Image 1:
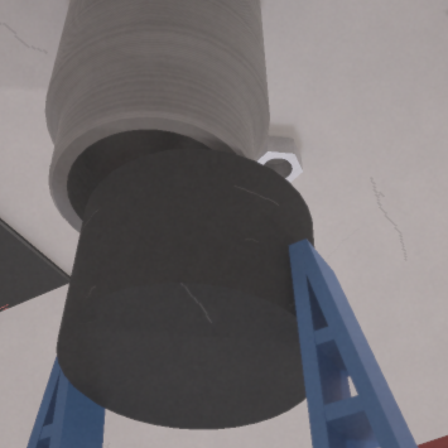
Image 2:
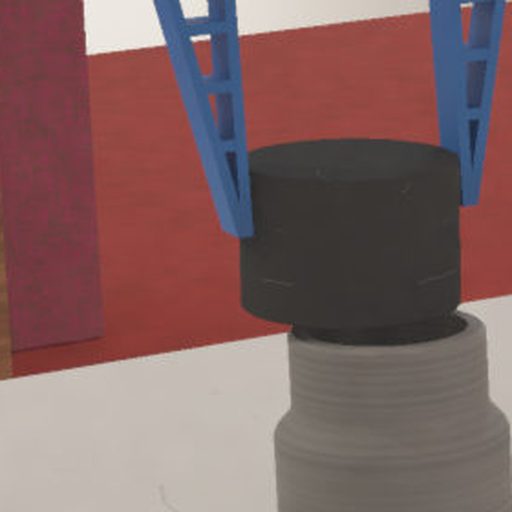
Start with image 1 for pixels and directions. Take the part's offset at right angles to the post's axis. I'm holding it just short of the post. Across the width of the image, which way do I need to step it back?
To the left.
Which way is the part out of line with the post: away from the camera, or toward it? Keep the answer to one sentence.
It is out of line away from the camera.
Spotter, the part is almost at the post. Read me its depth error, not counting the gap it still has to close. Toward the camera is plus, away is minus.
-7 mm
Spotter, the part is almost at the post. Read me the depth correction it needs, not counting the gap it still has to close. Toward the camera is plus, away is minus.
+7 mm
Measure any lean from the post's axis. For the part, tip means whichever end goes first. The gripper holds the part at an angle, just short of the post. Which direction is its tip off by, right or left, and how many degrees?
Right, 2 degrees
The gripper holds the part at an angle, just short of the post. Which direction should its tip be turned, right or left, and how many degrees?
Left, 2 degrees
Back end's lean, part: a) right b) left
b
